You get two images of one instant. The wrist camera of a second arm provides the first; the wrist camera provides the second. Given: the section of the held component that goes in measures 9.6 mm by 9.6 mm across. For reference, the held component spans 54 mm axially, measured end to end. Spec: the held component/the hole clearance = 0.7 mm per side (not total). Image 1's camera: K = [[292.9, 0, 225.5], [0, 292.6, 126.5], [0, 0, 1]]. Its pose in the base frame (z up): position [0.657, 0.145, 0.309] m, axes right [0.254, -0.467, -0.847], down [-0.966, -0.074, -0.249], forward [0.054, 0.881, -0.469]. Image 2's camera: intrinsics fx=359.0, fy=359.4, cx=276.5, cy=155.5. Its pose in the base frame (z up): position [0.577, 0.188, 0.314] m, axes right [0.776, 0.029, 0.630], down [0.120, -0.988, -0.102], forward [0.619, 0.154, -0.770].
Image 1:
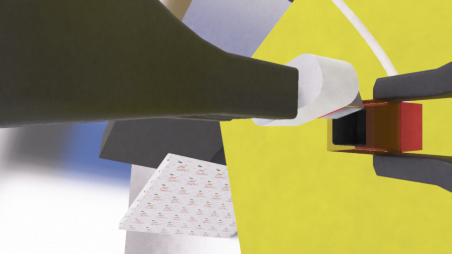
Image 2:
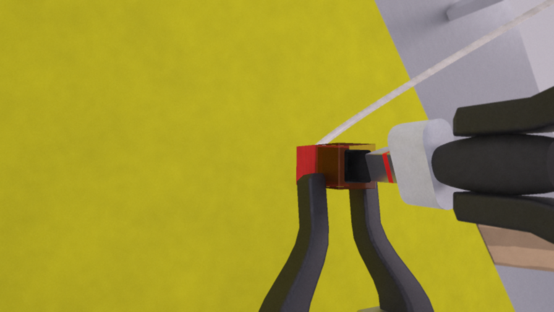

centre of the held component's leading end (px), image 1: (345, 98)
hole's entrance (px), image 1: (348, 127)
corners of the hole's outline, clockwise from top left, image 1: (332, 109), (366, 107), (366, 146), (332, 144)
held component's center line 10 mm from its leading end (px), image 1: (323, 96)
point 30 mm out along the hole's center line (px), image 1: (272, 127)
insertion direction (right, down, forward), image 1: [0.83, 0.00, 0.56]
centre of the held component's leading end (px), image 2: (378, 164)
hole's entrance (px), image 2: (358, 166)
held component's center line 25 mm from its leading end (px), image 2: (439, 164)
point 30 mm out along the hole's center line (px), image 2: (431, 167)
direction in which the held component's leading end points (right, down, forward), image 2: [-0.42, 0.02, 0.91]
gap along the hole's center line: 0 mm
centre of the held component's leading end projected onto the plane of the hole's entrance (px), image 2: (378, 164)
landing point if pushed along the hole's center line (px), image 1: (345, 98)
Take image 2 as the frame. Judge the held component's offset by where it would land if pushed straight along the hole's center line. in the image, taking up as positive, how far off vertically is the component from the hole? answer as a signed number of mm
+1 mm
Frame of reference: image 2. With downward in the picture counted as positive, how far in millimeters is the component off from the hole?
-1 mm
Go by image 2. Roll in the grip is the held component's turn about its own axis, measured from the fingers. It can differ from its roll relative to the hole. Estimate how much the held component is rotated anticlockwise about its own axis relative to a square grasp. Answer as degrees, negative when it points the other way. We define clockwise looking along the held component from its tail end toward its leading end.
17.3
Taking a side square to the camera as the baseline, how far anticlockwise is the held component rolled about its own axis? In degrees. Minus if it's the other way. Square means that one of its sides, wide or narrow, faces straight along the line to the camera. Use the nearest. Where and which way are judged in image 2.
17.1
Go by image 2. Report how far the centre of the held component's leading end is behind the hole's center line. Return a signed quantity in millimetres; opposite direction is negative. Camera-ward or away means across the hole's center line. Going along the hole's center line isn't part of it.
8
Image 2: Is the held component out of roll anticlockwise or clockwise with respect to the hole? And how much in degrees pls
17.4° anticlockwise
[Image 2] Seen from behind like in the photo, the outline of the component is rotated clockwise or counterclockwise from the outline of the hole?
counterclockwise
